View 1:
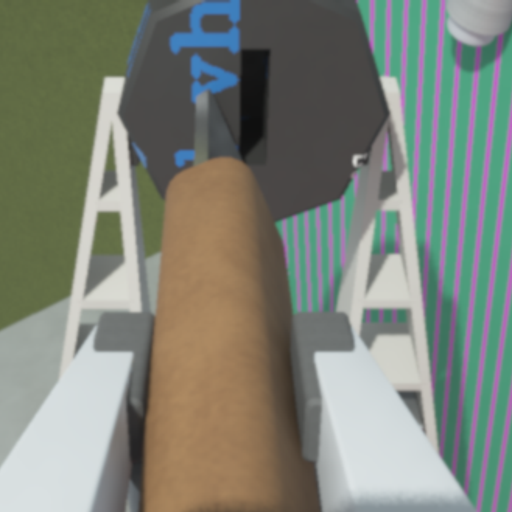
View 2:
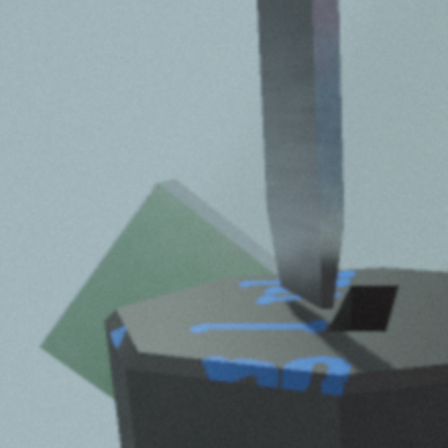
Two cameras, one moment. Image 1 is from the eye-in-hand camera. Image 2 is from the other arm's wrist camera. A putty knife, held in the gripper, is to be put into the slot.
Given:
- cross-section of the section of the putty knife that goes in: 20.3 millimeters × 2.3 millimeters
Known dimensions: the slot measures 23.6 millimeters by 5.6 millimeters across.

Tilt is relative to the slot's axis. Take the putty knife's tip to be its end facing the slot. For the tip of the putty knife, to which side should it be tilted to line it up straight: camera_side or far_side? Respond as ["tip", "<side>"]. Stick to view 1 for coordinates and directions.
["tip", "camera_side"]
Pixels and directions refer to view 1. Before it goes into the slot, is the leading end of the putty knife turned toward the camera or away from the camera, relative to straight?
away
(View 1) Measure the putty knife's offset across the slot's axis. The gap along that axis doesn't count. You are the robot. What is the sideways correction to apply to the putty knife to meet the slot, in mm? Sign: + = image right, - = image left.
+6.0 mm
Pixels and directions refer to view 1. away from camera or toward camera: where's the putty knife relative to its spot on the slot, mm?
away from camera, 2.4 mm
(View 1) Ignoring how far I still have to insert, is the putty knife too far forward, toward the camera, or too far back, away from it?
It's too far back.
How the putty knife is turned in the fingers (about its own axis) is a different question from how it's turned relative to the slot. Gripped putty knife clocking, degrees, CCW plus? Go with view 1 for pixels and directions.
+23°
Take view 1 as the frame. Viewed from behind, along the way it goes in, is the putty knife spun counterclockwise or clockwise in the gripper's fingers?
counterclockwise
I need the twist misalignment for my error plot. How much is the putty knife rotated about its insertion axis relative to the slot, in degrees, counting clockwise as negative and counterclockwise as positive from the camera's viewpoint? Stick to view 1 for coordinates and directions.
23°
